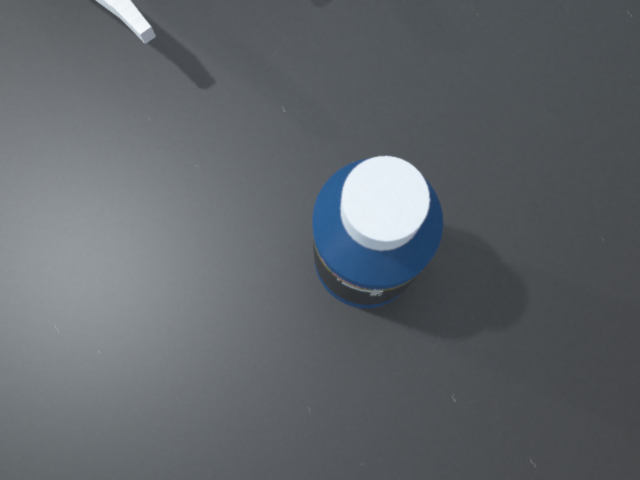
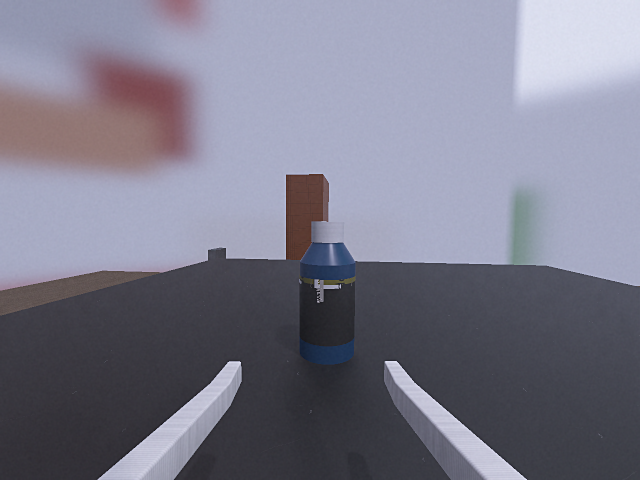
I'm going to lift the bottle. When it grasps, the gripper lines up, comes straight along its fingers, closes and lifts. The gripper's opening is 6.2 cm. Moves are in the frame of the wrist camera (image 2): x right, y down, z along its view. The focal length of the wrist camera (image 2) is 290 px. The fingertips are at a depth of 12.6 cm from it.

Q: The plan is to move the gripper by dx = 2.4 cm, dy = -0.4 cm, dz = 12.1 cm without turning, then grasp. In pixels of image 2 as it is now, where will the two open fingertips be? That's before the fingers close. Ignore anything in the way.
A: (308, 302) and (381, 302)

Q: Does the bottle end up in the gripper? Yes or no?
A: No

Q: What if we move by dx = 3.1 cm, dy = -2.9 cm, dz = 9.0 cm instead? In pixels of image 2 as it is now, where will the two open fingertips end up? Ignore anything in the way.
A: (315, 277) and (398, 278)

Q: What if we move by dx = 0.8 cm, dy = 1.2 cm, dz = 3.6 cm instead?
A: (273, 364) and (384, 364)

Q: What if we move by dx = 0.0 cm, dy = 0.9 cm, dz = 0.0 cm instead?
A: (241, 392) and (384, 391)

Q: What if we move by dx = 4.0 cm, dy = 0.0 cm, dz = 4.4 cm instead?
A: (329, 338) and (435, 337)

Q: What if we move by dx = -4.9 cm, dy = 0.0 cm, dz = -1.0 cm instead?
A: (110, 383) and (267, 383)

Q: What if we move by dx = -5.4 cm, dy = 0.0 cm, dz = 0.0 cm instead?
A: (115, 372) and (259, 371)

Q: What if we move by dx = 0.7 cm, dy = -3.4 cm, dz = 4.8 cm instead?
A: (275, 279) and (379, 279)
